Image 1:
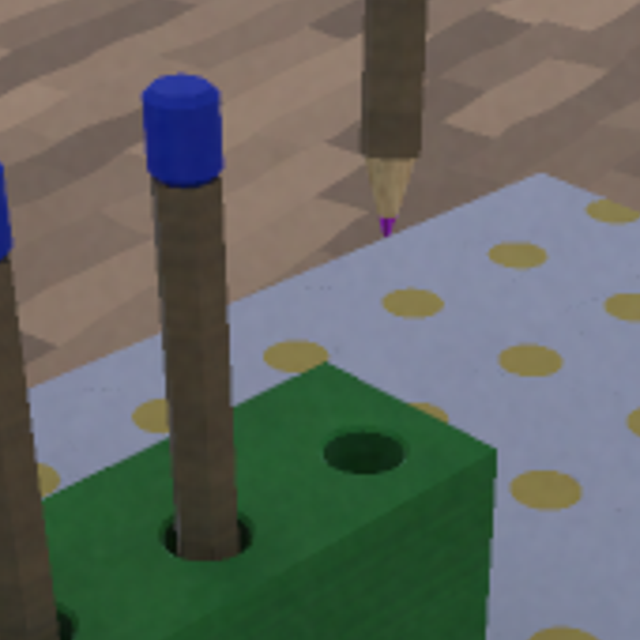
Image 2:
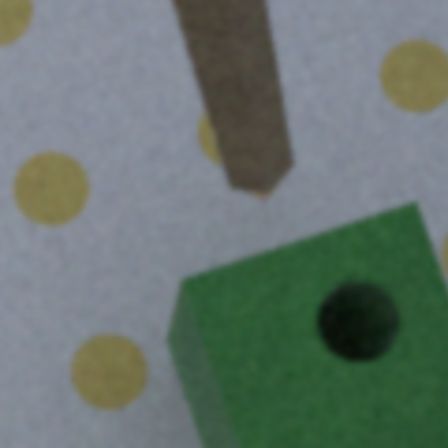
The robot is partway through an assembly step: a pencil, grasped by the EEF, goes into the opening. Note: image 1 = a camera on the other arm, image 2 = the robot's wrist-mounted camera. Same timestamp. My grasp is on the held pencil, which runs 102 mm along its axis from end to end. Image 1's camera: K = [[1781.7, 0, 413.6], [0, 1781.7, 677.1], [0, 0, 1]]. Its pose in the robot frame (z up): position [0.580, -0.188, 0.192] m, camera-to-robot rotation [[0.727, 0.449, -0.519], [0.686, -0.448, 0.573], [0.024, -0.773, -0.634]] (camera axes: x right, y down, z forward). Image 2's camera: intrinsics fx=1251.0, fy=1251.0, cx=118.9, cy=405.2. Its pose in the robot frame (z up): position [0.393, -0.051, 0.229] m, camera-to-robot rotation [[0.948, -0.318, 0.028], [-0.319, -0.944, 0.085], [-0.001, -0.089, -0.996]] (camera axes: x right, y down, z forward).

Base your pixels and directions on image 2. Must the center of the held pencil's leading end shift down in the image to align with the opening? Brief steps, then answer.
Leading end at (265, 198), opening at (359, 321)
Gap along the axis ≈ 22.9 mm
Pushed straight in, it lands at (246, 240)
Its miss has a component of 80.2 px up in the image
Scale that way ≈ 7.21 px/mm
Offset = 80.2 / 7.21 = 11.1 mm
So: yes
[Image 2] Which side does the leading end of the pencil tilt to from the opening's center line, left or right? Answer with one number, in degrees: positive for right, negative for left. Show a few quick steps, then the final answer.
Leading end at (265, 198)
30 mm back along its center line: (237, 80)
If it were straight, that would be at (302, 118)
The difference has a component of 63.2 px left
At about 10.45 px/mm, that's 63.2 / 10.45 = 6.0 mm
Its tail end leans asin(6.0 / 30) = 12° that way, so its leading end points right
So: +12
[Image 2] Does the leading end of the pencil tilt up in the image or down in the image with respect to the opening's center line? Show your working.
Leading end at (265, 198)
30 mm back along its center line: (237, 80)
If it were straight, that would be at (302, 118)
The difference has a component of 41.1 px up in the image
At about 10.18 px/mm, that's 41.1 / 10.18 = 4.0 mm
Its tail end leans asin(4.0 / 30) = 8° that way, so its leading end points down in the image
So: down
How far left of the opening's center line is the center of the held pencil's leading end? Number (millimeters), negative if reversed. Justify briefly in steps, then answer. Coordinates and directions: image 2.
Leading end at (265, 198), opening at (359, 321)
Gap along the axis ≈ 22.9 mm
Pushed straight in, it lands at (246, 240)
Its miss has a component of 112.5 px left
Scale that way ≈ 7.3 px/mm
Offset = 112.5 / 7.3 = 15.4 mm
So: +15.4
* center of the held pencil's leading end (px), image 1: (386, 235)
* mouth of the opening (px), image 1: (363, 449)
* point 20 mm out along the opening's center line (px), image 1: (365, 319)
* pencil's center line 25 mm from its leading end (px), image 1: (394, 45)
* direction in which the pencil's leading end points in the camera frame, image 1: [-0.05, 0.90, 0.43]
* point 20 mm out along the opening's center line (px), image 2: (391, 295)
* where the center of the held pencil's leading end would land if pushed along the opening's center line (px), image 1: (384, 381)
